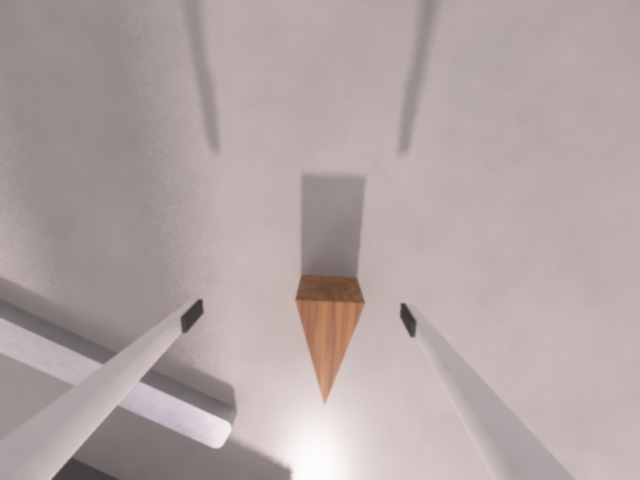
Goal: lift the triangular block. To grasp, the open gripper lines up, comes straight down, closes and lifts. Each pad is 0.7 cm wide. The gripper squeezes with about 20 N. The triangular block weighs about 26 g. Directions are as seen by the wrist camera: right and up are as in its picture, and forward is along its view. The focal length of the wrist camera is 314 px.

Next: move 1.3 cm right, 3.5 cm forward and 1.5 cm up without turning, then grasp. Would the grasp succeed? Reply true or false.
false
